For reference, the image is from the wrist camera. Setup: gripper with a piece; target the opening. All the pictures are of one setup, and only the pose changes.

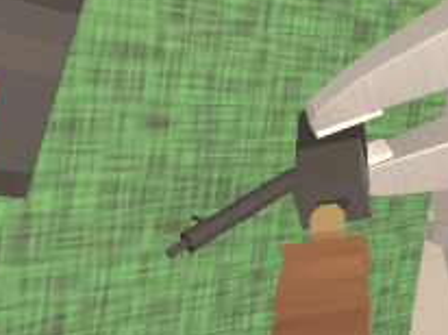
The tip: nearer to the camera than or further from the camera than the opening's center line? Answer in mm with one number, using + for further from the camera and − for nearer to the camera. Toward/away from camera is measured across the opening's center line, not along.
-6
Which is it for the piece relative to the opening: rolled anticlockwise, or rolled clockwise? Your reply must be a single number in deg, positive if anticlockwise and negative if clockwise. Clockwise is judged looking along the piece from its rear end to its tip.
-3

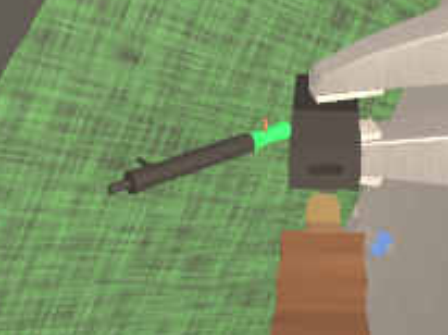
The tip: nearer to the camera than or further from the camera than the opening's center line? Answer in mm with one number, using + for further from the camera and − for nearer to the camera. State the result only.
0
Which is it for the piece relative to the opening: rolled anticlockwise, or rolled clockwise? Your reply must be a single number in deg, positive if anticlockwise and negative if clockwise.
0

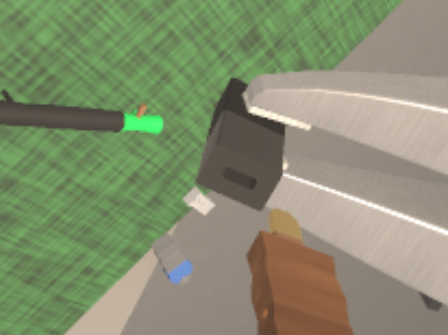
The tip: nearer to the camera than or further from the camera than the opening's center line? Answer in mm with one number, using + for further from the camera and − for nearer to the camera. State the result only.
4
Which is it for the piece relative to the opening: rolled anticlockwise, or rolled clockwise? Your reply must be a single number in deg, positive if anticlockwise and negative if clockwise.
-1

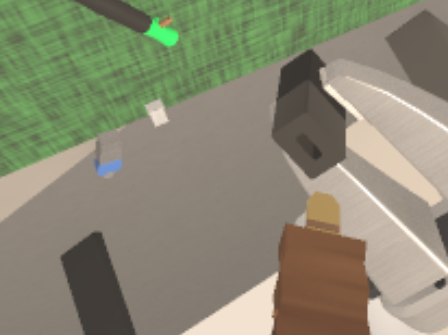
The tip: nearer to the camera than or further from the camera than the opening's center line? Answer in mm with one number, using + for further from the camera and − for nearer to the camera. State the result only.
-3
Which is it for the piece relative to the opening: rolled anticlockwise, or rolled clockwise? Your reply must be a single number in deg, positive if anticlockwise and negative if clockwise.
37

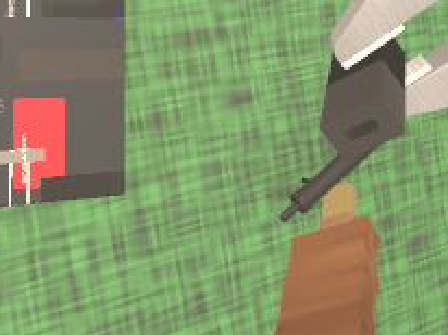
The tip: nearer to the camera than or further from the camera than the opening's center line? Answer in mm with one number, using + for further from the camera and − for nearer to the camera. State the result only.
7
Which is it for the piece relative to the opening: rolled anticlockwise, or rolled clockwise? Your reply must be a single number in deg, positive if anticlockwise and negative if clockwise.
-8

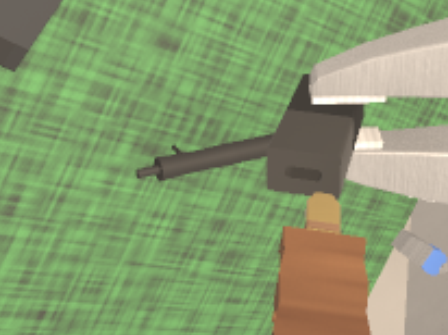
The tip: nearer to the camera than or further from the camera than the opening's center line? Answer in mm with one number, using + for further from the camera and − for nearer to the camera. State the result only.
2
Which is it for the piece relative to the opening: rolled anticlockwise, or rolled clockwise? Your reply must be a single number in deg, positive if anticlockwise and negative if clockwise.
-9

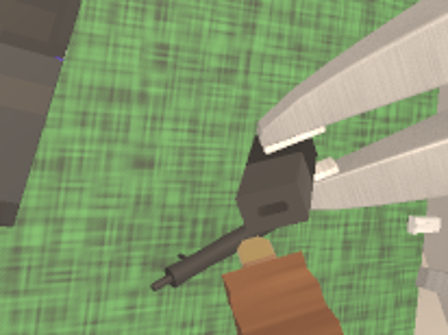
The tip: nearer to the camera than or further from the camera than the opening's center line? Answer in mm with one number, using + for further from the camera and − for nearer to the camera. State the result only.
-7
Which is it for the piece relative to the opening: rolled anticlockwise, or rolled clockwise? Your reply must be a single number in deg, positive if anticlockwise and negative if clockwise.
-8

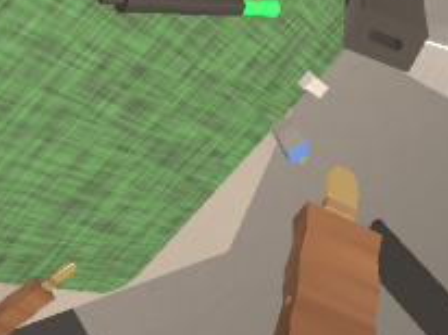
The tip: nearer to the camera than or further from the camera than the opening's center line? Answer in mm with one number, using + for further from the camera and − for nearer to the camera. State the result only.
22
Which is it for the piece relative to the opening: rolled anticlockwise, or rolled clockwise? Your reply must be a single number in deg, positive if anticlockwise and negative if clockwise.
-7
